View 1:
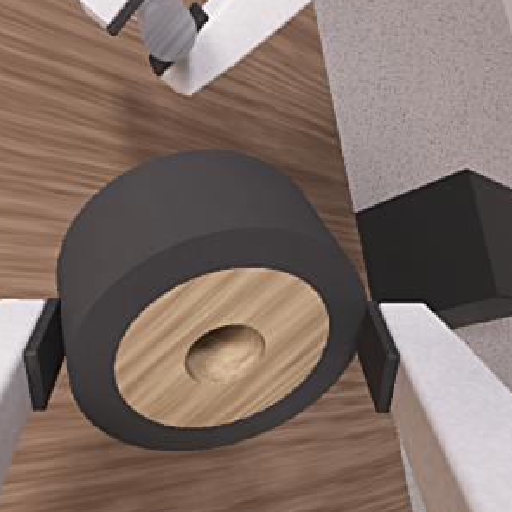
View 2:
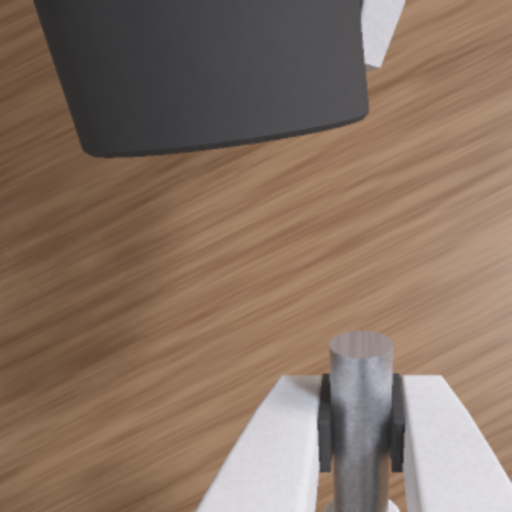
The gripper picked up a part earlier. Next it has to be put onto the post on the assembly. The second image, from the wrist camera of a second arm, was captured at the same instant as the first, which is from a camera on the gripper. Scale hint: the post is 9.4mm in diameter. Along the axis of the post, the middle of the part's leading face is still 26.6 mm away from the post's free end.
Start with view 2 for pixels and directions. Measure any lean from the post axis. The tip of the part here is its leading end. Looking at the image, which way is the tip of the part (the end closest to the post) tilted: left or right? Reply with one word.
right

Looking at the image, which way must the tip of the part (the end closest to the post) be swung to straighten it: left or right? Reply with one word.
left

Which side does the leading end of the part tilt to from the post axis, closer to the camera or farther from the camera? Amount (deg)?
Farther, 0.1°

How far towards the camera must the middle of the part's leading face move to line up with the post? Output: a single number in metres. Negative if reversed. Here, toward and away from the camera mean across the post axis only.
+0.0250

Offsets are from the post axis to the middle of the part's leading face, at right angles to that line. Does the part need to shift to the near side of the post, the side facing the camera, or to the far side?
near
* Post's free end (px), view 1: (169, 33)
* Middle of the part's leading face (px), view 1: (191, 267)
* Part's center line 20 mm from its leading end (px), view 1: (223, 349)
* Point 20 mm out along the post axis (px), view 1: (186, 70)
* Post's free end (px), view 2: (361, 343)
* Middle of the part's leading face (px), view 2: (231, 133)
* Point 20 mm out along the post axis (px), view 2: (361, 204)
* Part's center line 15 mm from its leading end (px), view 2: (209, 23)
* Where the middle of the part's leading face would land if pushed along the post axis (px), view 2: (248, 291)
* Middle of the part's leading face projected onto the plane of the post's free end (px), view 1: (171, 192)

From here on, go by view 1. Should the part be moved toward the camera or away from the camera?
toward the camera
